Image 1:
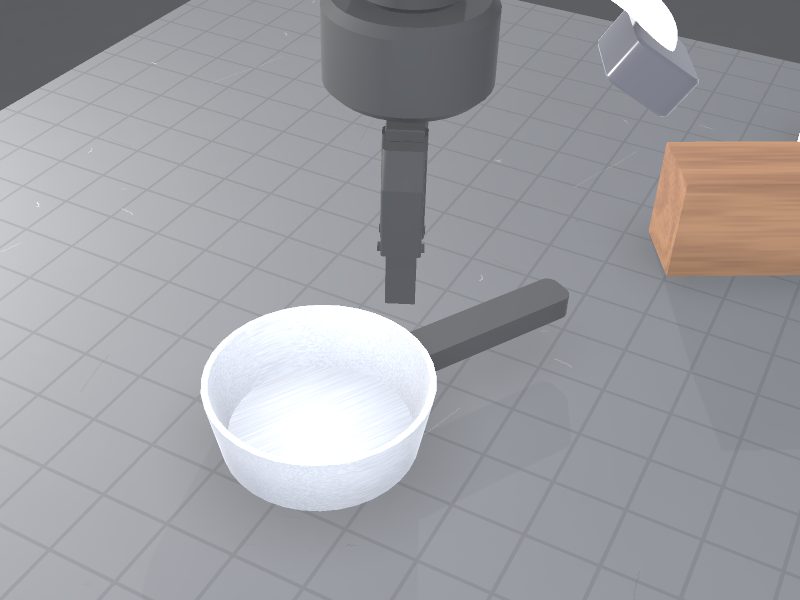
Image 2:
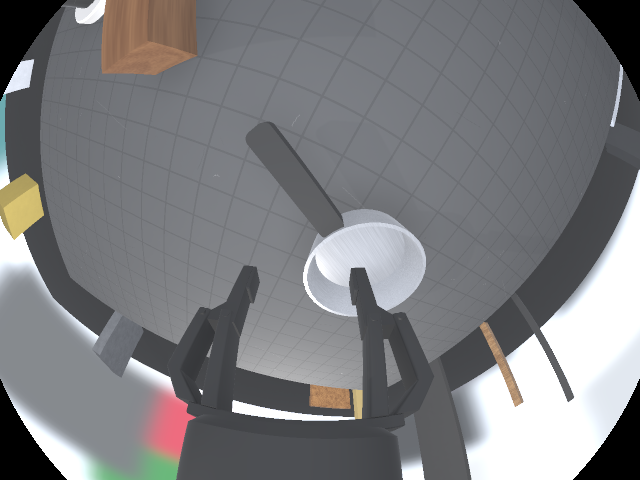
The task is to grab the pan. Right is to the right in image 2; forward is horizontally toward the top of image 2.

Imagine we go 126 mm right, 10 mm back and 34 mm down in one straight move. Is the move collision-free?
Yes
